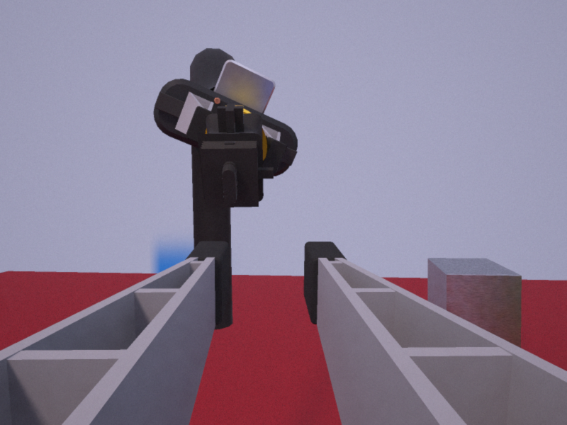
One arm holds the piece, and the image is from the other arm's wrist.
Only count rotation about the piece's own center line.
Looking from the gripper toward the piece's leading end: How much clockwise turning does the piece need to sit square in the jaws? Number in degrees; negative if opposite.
-25
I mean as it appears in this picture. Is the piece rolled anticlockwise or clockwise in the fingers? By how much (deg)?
25° anticlockwise
